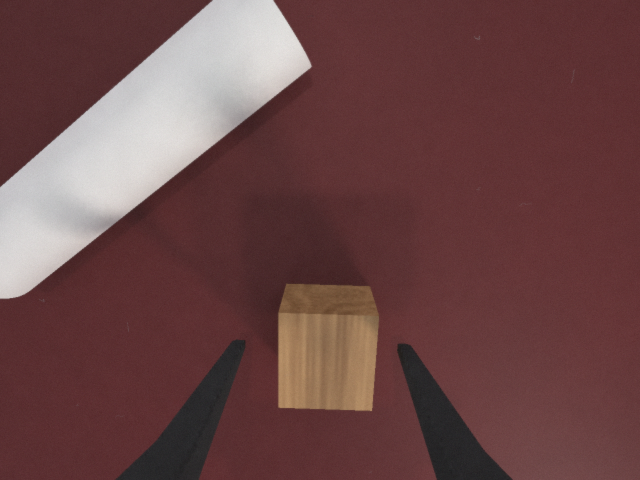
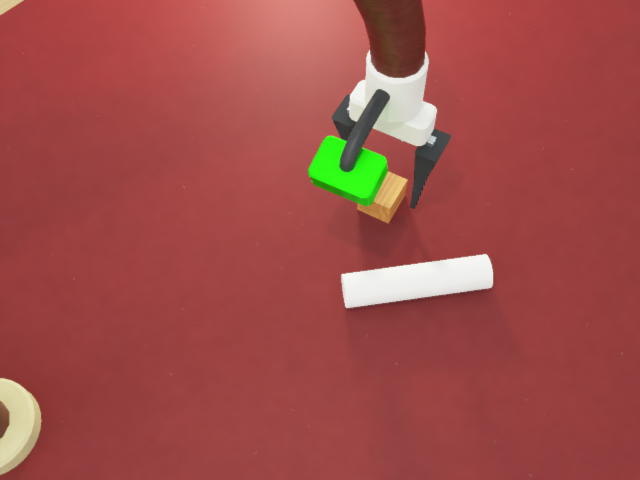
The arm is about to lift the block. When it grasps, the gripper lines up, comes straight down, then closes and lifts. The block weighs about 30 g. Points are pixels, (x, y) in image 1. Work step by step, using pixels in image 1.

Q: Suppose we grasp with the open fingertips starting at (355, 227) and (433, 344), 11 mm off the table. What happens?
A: Way in: clear.
Between the pads: nothing. They close 8 mm to the side of it.
Answer: The fingers miss it, and close on air.
